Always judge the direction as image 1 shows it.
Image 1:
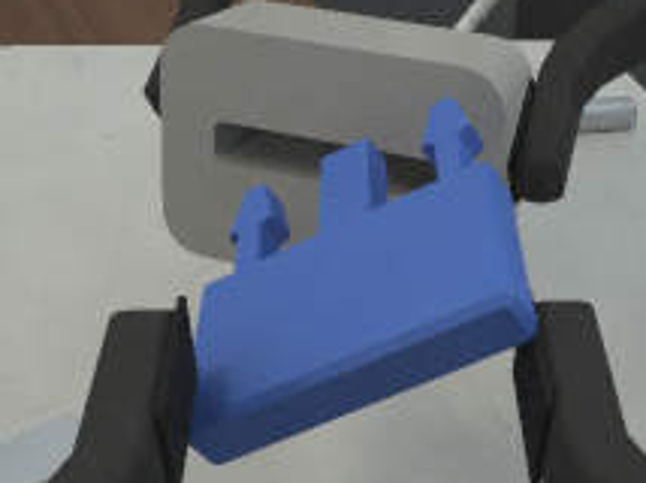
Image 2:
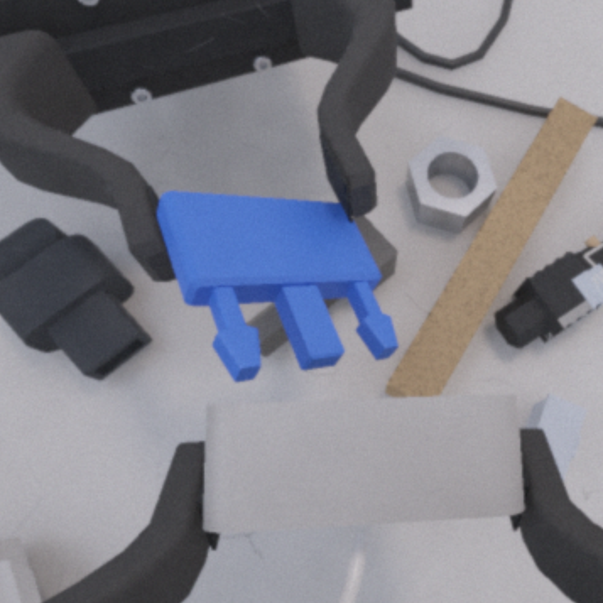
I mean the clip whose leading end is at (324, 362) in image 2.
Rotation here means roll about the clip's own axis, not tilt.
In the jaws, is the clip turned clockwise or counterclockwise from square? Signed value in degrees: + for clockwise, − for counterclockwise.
-30.5

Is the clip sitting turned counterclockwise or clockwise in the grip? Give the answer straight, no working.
counterclockwise
